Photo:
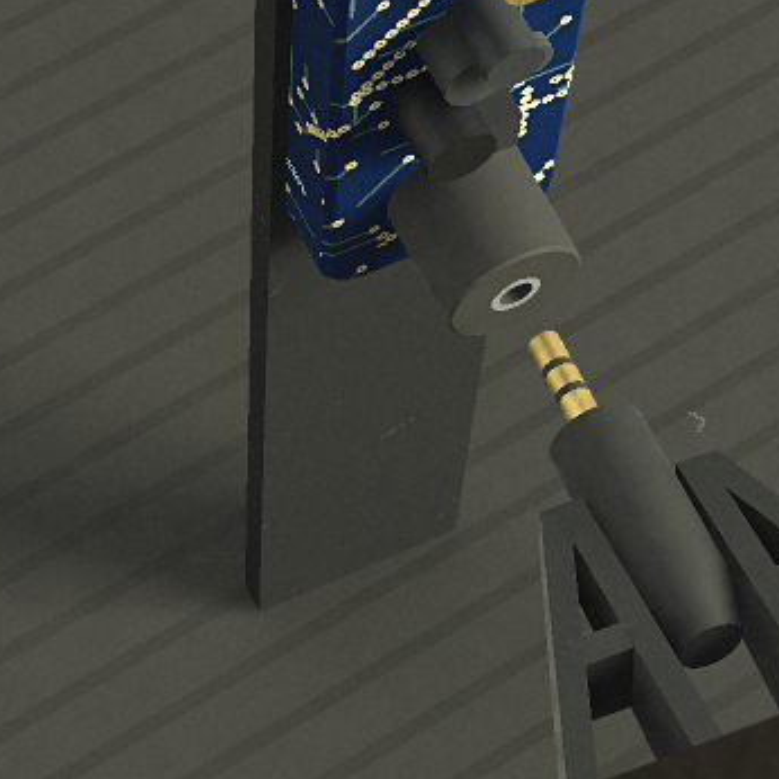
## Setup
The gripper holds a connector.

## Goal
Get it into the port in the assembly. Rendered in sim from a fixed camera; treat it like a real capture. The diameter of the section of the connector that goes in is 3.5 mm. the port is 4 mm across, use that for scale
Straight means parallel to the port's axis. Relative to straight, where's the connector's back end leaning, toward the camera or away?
It's leaning toward the camera.
